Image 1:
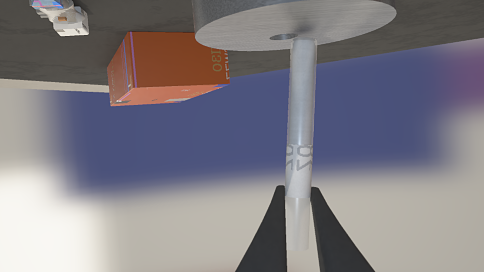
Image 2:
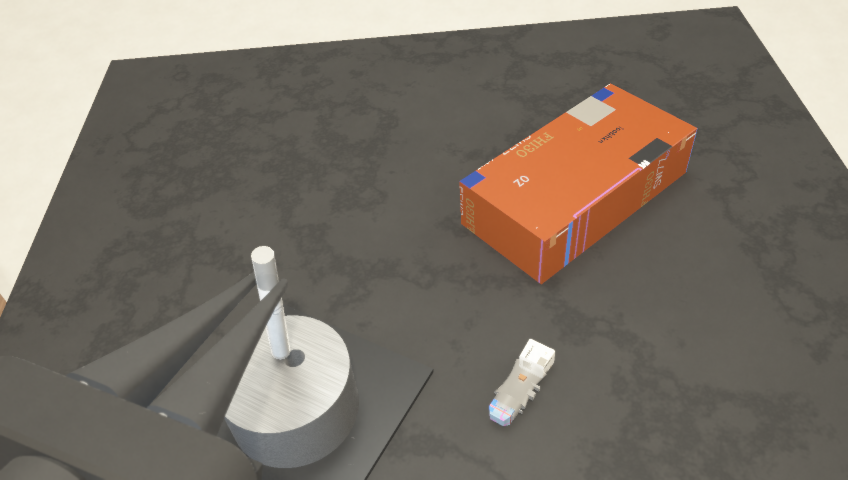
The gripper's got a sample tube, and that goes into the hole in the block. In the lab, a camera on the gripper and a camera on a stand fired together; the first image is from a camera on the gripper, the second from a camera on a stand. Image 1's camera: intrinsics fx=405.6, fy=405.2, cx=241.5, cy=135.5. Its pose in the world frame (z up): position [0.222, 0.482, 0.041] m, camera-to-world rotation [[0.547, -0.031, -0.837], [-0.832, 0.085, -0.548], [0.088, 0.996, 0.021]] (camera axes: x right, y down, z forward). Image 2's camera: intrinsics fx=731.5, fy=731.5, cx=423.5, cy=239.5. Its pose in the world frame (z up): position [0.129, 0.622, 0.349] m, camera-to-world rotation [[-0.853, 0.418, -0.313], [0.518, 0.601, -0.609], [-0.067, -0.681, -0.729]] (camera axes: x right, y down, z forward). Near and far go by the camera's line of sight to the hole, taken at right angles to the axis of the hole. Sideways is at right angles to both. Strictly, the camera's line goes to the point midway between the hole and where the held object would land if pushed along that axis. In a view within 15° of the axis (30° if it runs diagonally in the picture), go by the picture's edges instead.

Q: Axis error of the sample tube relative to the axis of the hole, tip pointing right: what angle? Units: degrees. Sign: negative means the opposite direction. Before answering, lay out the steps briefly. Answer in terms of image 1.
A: Tip at (304, 39)
50 mm back along its center line: (299, 158)
If it were straight, that would be at (314, 158)
The difference has a component of 14.9 px left
At about 2.39 px/mm, that's 14.9 / 2.39 = 6.2 mm
Its back end leans asin(6.2 / 50) = 7° that way, so its tip points right
Answer: 7
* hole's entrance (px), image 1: (283, 36)
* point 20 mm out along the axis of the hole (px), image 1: (287, 84)
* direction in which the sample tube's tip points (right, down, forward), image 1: [0.04, -1.00, -0.03]
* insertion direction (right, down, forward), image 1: [-0.09, -1.00, -0.02]
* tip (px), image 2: (280, 351)
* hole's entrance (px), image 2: (294, 358)
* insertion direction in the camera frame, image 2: [0.07, 0.68, 0.73]
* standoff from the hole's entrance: 2.1 mm
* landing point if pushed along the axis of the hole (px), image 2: (281, 353)
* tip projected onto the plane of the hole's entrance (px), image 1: (303, 34)
